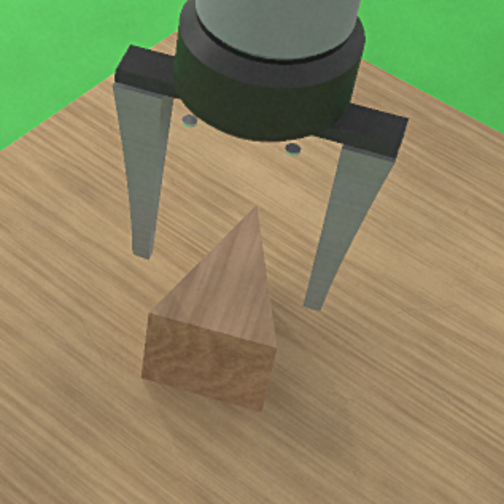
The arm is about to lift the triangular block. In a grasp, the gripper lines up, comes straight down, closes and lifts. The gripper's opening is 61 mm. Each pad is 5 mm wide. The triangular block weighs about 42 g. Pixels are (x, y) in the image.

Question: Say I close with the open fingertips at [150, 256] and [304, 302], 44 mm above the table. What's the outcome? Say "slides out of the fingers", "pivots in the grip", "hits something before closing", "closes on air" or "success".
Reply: closes on air
